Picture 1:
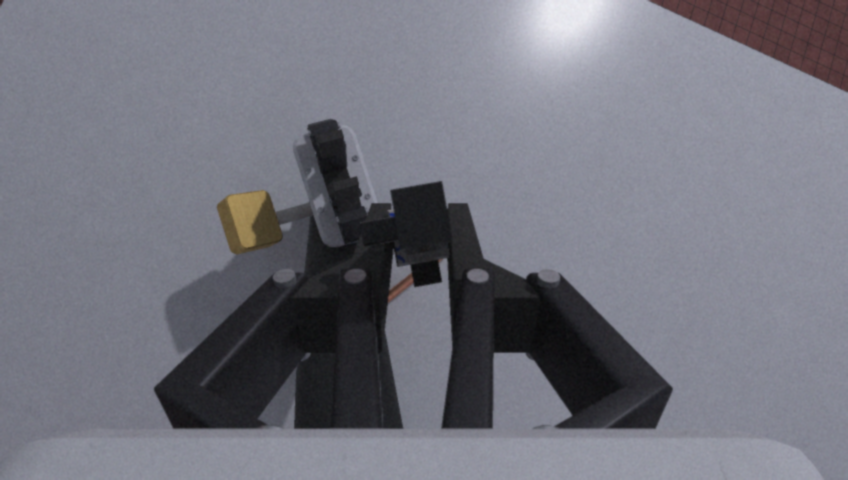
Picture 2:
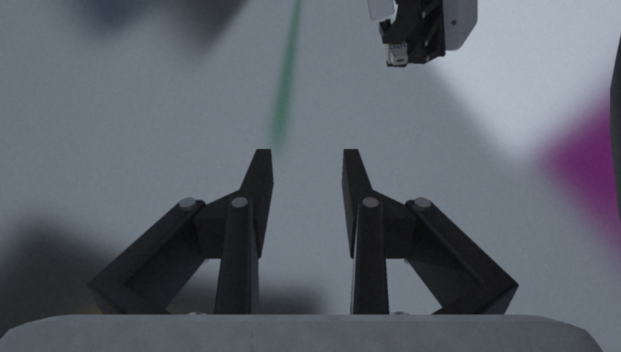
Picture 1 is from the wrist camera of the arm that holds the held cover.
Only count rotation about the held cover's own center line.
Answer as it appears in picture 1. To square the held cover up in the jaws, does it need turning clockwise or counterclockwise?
Clockwise
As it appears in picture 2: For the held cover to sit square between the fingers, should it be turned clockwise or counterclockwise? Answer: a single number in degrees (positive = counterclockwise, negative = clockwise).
10
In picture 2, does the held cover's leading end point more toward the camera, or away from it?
Toward
